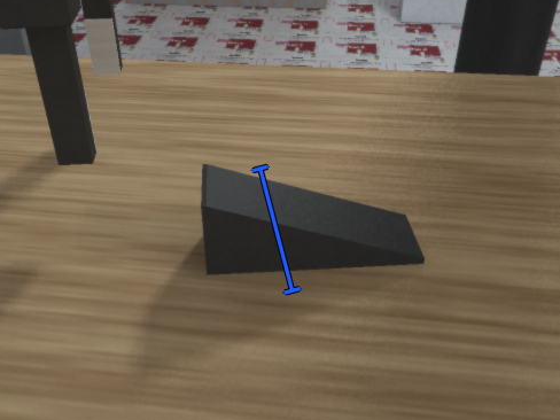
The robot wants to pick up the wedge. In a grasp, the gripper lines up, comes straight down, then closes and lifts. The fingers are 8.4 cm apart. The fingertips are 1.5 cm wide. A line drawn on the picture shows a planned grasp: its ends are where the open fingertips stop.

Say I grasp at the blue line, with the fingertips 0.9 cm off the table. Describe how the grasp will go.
It's held firmly, and lifts cleanly.
